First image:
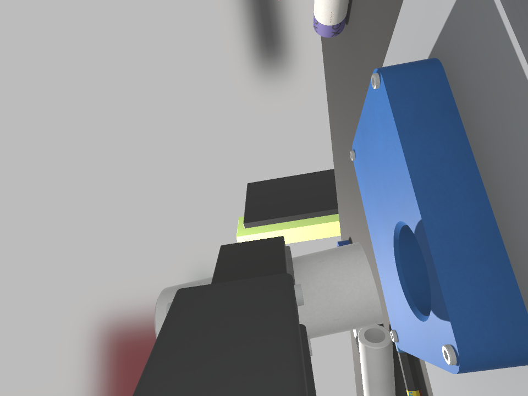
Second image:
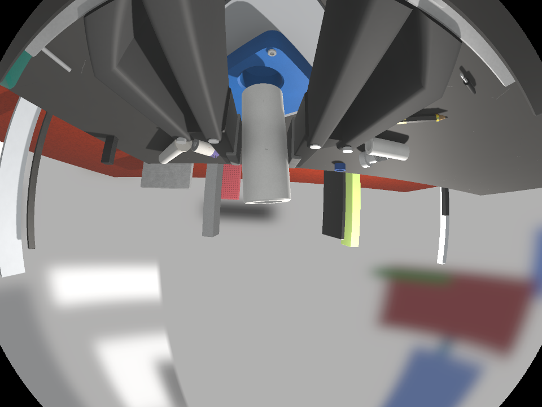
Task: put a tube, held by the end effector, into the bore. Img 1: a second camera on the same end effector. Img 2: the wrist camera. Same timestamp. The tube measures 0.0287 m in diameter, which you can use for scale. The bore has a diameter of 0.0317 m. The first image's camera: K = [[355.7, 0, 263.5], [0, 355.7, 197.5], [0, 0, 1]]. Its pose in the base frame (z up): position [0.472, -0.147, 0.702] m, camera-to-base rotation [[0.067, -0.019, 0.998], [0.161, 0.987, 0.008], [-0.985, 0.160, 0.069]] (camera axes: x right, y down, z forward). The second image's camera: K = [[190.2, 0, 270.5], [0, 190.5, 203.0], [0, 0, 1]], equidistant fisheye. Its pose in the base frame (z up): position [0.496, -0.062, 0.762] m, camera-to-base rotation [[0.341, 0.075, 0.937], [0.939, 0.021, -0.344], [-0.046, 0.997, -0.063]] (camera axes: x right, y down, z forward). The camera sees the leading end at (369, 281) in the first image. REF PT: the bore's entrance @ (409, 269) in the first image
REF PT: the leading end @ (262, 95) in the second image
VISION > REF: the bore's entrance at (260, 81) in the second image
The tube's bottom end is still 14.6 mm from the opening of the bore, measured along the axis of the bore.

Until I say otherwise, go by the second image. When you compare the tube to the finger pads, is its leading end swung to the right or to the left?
left
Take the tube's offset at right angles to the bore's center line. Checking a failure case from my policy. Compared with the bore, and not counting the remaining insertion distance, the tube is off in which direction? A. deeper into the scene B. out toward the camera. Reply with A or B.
B
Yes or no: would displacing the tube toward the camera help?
No
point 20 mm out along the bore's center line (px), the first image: (353, 278)
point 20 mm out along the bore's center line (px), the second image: (258, 102)
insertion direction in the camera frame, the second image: [0.05, -1.00, 0.06]
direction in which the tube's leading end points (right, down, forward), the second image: [-0.05, -1.00, 0.06]
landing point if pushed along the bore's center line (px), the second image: (263, 80)
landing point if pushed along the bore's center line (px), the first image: (410, 275)
